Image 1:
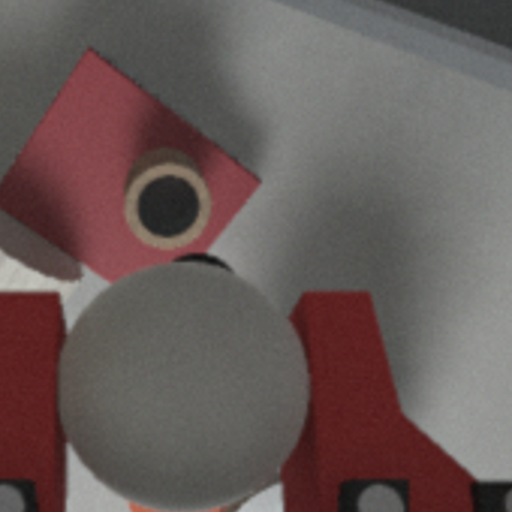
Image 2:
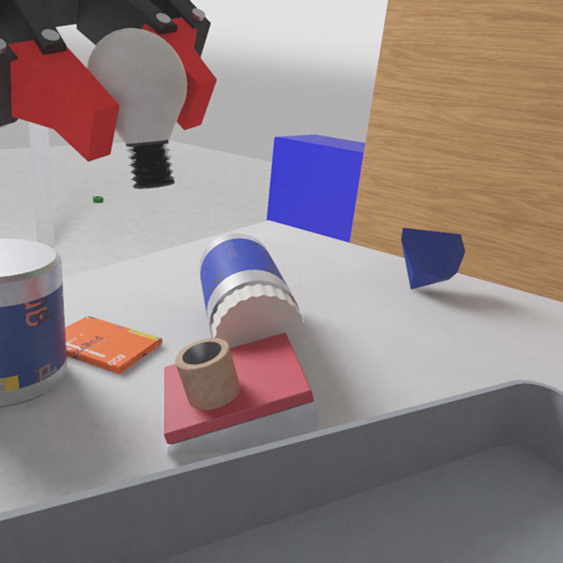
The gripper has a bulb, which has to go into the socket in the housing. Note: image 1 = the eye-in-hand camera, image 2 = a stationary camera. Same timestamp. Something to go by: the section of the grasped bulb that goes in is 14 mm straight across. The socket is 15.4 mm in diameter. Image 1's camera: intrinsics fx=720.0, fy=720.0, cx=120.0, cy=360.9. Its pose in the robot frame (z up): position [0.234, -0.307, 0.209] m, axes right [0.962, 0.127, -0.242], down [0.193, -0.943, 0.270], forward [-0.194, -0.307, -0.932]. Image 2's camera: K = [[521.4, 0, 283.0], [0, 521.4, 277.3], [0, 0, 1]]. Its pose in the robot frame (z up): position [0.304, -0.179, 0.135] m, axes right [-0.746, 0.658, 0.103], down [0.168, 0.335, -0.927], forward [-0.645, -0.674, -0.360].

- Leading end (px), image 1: (197, 292)
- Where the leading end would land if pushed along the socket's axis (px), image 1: (170, 192)
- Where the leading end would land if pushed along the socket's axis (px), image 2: (207, 355)
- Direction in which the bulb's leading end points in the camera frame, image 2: [0.09, 0.95, 0.31]
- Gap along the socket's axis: 66.3 mm
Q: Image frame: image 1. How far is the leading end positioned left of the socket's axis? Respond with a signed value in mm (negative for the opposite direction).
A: -0.4
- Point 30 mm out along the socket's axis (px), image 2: (179, 282)
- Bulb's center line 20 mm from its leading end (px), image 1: (188, 346)
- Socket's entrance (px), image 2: (201, 352)
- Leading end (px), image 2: (154, 185)
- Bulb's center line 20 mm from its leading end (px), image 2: (143, 121)
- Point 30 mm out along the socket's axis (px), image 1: (177, 244)
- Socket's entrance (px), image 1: (168, 207)
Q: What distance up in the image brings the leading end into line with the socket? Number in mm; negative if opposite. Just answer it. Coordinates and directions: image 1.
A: -3.6
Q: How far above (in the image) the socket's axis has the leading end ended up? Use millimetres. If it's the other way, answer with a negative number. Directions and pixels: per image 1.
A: 3.6
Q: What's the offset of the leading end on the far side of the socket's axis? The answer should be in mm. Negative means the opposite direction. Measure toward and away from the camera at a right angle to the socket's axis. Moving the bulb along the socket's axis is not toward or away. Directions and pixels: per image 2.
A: -3.3
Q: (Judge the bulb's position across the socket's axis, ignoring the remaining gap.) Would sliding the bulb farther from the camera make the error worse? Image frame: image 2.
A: No
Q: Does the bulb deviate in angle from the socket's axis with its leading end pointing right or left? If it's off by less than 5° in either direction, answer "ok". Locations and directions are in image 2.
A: Left
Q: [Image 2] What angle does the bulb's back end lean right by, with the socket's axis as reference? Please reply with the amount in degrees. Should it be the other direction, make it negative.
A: 8
